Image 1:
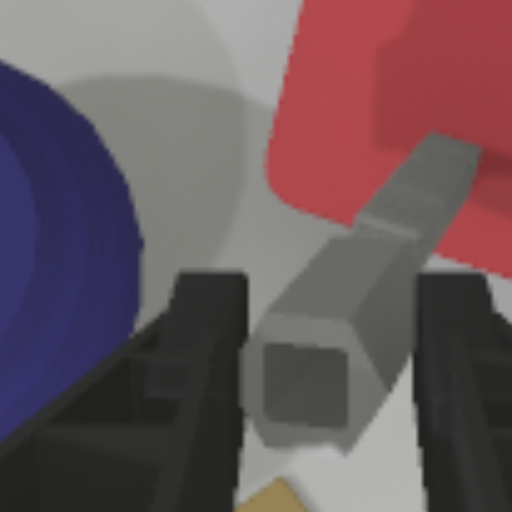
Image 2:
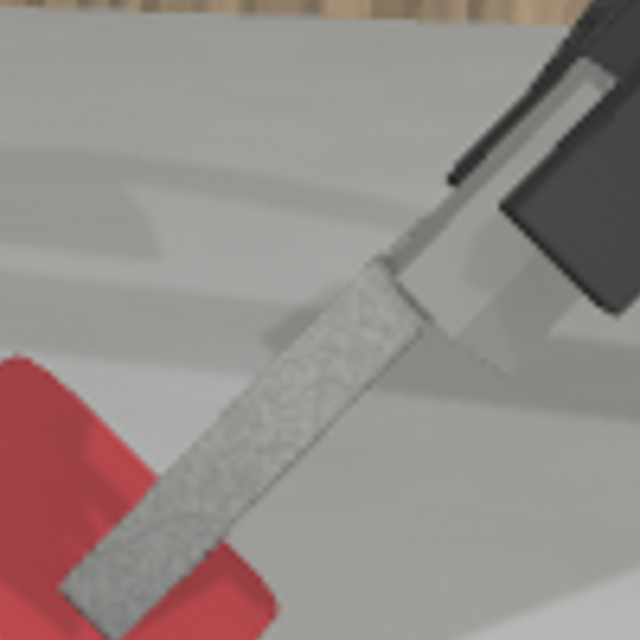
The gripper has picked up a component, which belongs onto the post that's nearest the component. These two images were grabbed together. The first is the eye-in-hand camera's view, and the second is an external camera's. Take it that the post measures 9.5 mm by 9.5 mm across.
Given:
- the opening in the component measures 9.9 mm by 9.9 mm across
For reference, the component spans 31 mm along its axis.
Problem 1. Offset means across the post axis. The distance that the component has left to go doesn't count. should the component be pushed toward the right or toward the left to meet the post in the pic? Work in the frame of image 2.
toward the left

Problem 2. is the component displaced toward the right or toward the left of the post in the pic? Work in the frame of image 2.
toward the right
